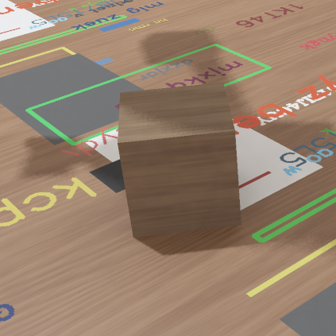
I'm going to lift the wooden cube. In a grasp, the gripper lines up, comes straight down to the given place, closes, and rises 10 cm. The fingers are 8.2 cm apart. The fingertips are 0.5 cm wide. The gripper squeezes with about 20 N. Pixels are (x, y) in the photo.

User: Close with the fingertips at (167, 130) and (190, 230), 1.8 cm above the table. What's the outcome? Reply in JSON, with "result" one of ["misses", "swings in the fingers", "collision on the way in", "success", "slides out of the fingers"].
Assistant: {"result": "success"}
